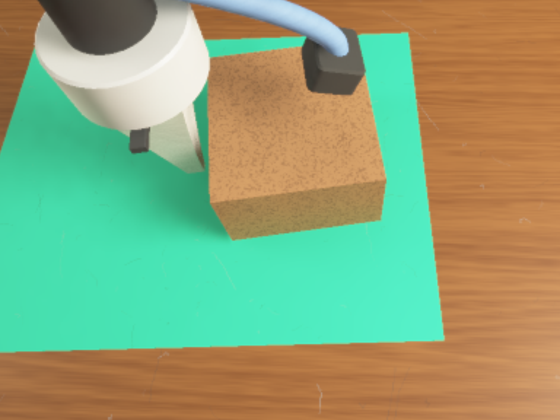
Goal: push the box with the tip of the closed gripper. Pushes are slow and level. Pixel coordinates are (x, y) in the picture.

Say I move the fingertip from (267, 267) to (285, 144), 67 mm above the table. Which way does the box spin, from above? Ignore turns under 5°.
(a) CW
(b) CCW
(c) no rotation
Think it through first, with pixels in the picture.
In the picture, it goes mostly up.
The center of mass is at (295, 140). Projected to the push's height, it's at (290, 117).
The push's line passes through the center of mass.
Pushing up, through the center of mass, slides it with almost no turn.
Answer: c
